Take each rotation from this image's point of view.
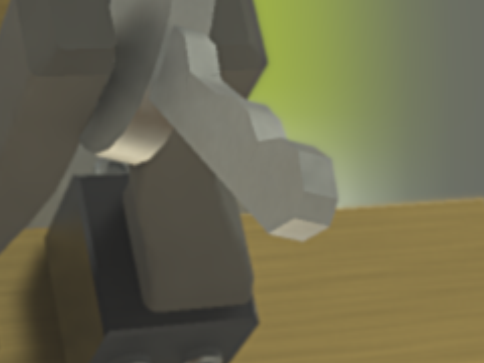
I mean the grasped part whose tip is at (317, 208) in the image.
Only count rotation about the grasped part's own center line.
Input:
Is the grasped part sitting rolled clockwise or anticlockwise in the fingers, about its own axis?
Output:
clockwise
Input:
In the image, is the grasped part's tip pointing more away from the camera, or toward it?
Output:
toward
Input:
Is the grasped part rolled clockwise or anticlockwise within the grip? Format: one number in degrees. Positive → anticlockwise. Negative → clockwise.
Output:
-15.7
